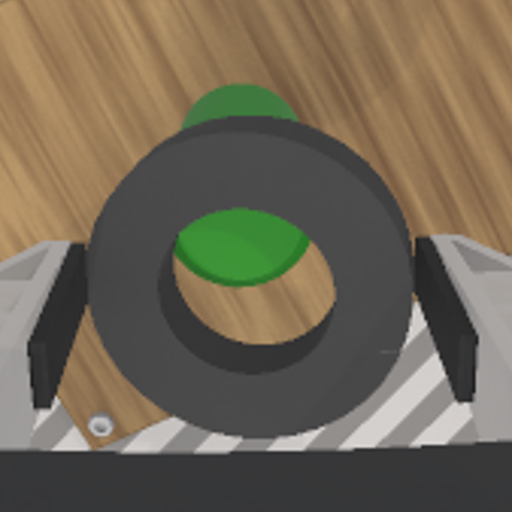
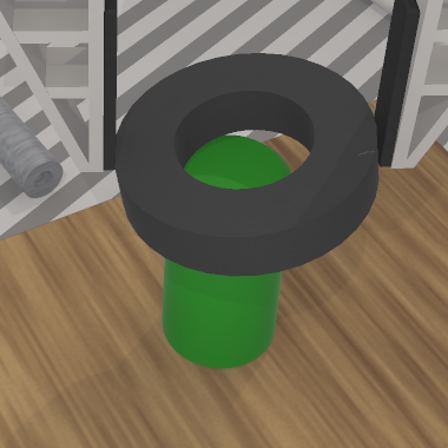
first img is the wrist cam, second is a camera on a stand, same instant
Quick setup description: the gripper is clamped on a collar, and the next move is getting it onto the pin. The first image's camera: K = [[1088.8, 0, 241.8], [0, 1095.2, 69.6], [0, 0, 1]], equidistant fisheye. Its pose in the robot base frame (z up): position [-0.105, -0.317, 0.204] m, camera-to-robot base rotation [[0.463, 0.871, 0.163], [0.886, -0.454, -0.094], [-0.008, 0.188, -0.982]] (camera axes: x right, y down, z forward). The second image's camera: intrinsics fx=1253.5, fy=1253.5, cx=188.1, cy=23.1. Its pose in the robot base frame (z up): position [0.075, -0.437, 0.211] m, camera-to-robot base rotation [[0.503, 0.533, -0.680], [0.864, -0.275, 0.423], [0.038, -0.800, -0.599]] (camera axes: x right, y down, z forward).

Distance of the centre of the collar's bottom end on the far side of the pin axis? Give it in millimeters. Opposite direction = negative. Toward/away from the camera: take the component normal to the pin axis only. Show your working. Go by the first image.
The first image: leading end at [256, 268], pin at [238, 219]
The second image: leading end at [249, 177], pin at [230, 169]
Let g be the gap along the axis, d the offset away from the first image's camera, and s the offset to the right in the first image
s ≈ 2.6 mm
In the first image it looks 6.8 mm out along the axis: 0.32 g + 0.95 d - 0.02 s = 6.8
In the second image it looks -1.1 mm out along the axis: 0.73 g - 0.68 d + 0.08 s = -1.1
Solving: g = 3.8 mm, d = 5.9 mm
=> 5.9
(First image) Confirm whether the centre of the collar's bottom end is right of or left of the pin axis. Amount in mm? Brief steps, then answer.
Leading end at [256, 268], pin at [238, 219]
Gap along the axis ≈ 3.8 mm
Pushed straight on, it lands at [256, 258]
Its miss has a component of 17.9 px right
Scale that way ≈ 6.88 px/mm
Offset = 17.9 / 6.88 = 2.6 mm
=> 2.6 mm right
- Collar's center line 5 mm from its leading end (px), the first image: [250, 281]
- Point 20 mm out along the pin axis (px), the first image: [237, 270]
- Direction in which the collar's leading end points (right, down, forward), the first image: [0.17, -0.20, 0.97]
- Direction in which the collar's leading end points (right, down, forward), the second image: [0.12, 0.78, 0.61]
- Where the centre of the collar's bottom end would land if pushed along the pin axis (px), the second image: [247, 192]
